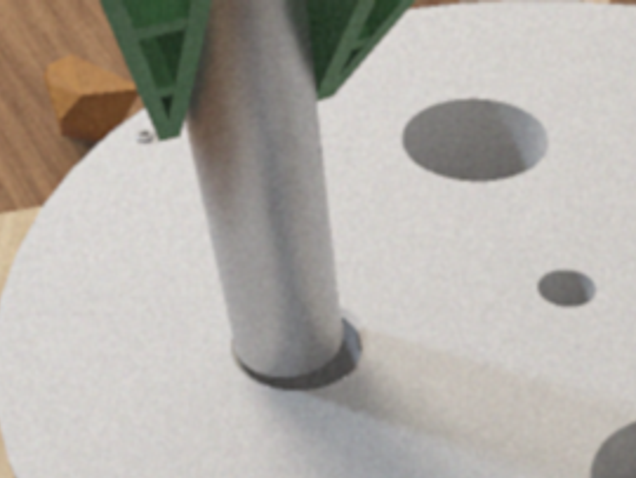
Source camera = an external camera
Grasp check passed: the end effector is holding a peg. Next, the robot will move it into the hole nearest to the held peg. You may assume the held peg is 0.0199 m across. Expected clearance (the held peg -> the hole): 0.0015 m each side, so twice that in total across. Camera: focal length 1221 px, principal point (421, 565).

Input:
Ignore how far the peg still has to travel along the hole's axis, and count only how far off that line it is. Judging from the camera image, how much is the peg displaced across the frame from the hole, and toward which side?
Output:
1.9 mm toward the left
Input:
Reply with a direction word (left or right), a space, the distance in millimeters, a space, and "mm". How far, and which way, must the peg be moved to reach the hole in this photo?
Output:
right 1.9 mm
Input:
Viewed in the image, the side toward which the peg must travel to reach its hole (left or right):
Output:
Right
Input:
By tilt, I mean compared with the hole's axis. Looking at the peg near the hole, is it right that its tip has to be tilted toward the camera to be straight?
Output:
Yes
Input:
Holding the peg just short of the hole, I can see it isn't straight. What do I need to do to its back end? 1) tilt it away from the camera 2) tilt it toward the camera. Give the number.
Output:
1
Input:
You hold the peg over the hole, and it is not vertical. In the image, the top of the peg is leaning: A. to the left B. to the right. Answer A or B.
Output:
A
